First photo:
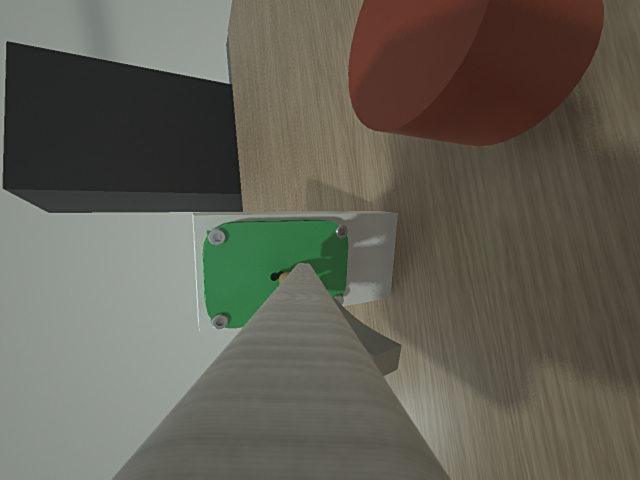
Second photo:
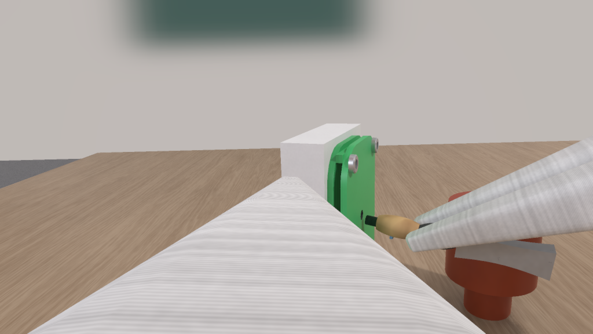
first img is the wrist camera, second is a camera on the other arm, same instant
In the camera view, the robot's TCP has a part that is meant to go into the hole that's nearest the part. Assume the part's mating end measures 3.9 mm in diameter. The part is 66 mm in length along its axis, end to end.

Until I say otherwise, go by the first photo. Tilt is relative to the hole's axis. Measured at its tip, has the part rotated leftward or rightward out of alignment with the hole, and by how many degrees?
Leftward, 6°
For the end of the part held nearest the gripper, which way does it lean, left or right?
right
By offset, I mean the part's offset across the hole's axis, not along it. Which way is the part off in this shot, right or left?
It's off to the right.
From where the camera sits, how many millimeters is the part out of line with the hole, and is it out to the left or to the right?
2 mm, to the right
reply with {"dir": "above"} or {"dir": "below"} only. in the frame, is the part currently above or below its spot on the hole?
{"dir": "above"}
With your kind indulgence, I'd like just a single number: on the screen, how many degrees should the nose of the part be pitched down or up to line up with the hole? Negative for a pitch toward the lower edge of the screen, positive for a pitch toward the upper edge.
-5°
